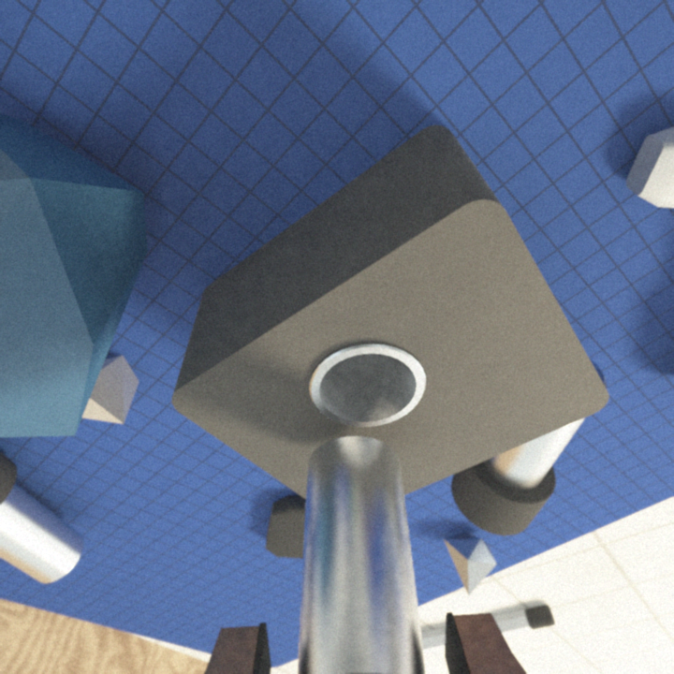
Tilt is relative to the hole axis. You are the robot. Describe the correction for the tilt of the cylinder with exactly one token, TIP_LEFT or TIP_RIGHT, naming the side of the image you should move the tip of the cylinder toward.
TIP_LEFT
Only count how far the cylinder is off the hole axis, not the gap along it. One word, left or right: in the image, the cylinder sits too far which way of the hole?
left
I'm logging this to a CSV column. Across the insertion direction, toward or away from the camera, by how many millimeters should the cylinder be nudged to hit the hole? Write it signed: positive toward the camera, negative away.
15.9
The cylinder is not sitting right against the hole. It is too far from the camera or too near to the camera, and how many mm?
Too far from the camera, by 15.9 mm.
